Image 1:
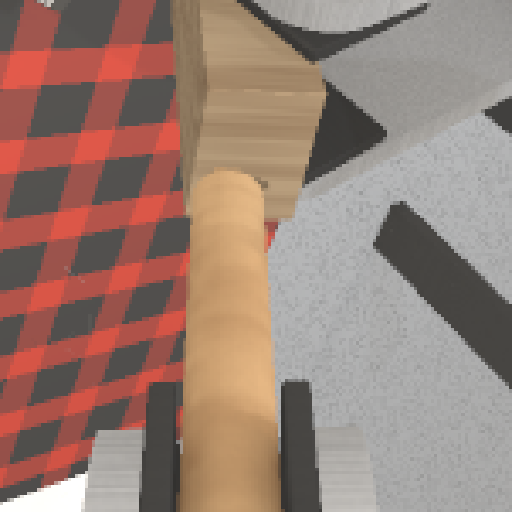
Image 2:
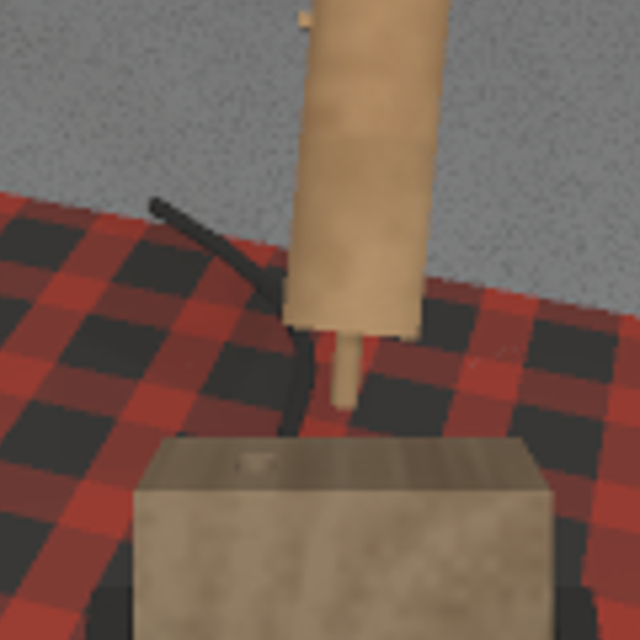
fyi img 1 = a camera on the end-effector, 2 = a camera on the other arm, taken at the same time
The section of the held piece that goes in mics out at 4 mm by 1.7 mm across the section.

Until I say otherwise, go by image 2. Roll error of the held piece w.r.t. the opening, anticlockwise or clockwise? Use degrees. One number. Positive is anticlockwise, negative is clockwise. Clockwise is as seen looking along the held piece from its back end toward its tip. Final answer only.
-2
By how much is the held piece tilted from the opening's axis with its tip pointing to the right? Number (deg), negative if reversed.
-6
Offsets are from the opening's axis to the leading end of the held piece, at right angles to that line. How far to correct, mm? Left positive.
5.2 mm
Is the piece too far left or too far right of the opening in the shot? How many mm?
Right, 5.2 mm
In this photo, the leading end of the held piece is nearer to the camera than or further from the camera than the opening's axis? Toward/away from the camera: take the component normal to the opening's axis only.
Further
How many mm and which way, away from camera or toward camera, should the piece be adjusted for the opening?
4.1 mm toward the camera.
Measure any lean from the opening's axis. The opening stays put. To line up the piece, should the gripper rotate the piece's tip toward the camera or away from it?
Rotate the tip 5° away from the camera.
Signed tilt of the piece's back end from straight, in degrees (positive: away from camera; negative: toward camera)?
+5°
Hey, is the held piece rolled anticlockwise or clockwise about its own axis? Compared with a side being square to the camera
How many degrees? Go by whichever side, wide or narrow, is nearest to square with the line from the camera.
Can't tell exactly from this view: somewhere between 9 deg clockwise and 30 deg anticlockwise. A closer look or another angle would help.
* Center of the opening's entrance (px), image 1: (251, 186)
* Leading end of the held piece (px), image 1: (227, 173)
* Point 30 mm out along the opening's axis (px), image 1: (279, 391)
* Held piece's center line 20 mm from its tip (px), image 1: (228, 293)
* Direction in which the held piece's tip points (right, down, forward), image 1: [-0.02, -0.52, 0.85]
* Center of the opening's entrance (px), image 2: (257, 464)
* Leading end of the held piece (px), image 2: (343, 404)
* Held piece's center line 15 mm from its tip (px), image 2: (365, 164)
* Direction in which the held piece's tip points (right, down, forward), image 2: [-0.10, 0.98, -0.15]
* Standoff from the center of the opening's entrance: 2.7 mm
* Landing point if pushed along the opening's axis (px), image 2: (343, 449)
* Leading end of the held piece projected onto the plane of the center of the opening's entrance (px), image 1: (225, 157)
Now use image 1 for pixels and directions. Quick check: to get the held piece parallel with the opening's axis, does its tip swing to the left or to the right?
Left
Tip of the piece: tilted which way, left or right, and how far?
4° to the right
